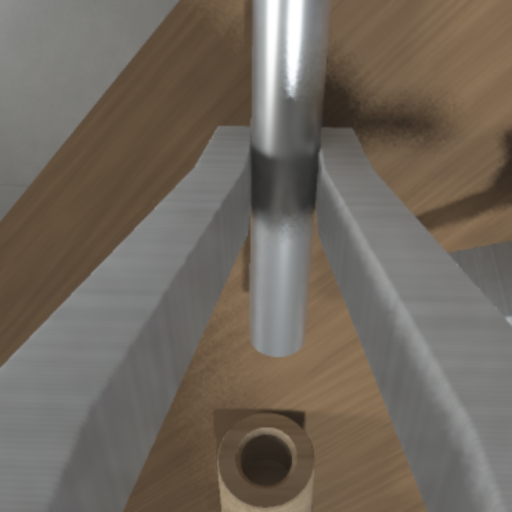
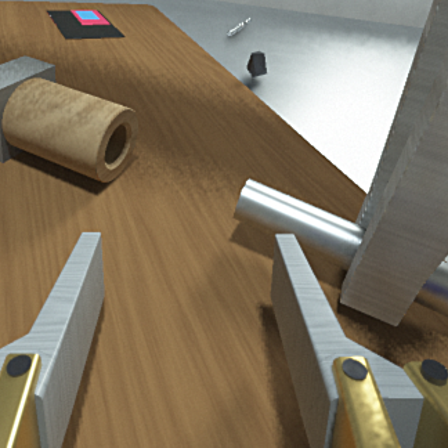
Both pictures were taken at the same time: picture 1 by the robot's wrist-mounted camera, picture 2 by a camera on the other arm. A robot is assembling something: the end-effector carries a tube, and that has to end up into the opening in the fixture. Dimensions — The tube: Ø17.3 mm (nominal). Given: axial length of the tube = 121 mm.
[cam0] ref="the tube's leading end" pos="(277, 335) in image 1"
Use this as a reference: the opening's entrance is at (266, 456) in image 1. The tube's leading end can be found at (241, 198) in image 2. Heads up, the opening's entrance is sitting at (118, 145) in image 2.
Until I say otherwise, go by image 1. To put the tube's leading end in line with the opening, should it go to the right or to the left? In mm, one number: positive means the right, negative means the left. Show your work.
Leading end at (277, 335), opening at (266, 456)
Gap along the axis ≈ 61.2 mm
Pushed straight in, it lands at (276, 455)
Its miss has a component of 10.1 px to the right
Scale that way ≈ 2.71 px/mm
Offset = 10.1 / 2.71 = 3.7 mm
Answer: -3.7
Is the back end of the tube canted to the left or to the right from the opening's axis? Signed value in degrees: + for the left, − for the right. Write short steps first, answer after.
Leading end at (277, 335)
50 mm back along its center line: (283, 190)
If it were straight, that would be at (278, 195)
The difference has a component of 5.1 px to the right
At about 3.84 px/mm, that's 5.1 / 3.84 = 1.3 mm
Its back end leans asin(1.3 / 50) = 1° that way, so its leading end points to the left
Answer: -1
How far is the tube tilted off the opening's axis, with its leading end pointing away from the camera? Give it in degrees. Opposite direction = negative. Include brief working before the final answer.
If it were straight, the tube would be seen about 43° from end-on
It's seen about 46° from end-on
Its back end leans 46 - 43 = 3° further from the camera, so its leading end points nearer to the camera
Answer: -3
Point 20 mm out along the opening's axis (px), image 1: (265, 421)
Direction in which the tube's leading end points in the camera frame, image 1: [-0.03, 0.90, 0.43]
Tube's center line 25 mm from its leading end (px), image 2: (301, 225)
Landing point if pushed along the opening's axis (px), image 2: (114, 150)
